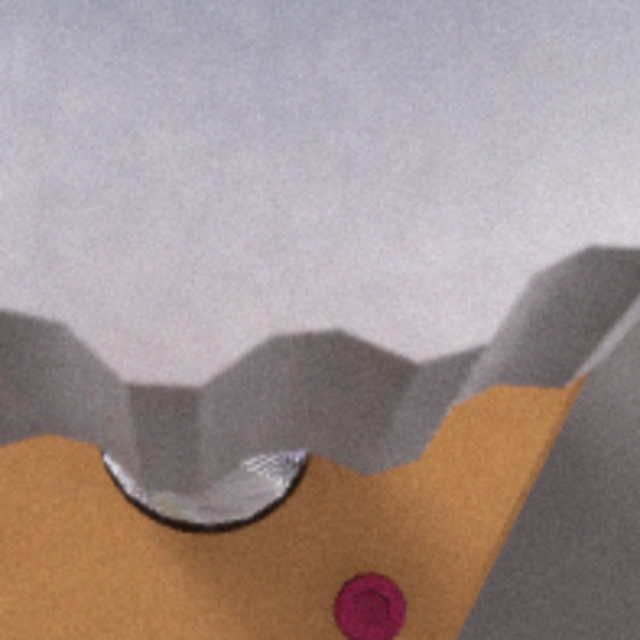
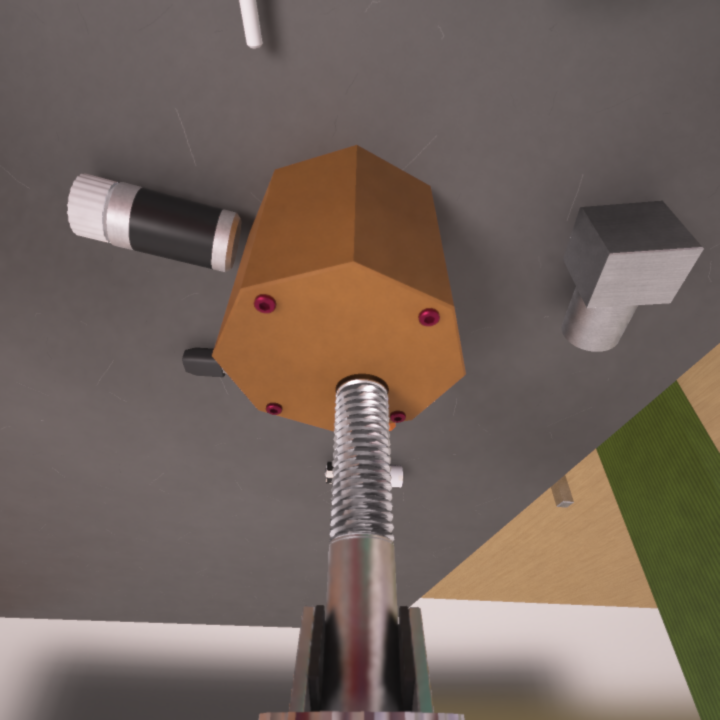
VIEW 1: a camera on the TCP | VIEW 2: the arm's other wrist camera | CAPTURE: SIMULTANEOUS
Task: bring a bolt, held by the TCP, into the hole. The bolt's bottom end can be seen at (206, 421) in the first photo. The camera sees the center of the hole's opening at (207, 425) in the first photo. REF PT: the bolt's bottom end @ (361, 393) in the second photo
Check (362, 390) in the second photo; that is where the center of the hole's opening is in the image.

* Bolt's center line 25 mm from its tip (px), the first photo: (207, 352)
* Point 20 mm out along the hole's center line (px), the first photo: (206, 374)
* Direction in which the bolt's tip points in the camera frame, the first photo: [-0.01, 0.28, 0.96]
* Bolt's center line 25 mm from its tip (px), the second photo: (361, 452)
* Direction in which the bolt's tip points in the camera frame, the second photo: [0.00, -0.76, 0.65]
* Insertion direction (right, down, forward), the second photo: [0.01, -0.76, 0.65]
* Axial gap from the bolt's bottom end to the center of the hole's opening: 1.6 mm
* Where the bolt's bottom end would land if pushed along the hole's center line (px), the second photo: (362, 390)
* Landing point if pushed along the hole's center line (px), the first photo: (206, 425)
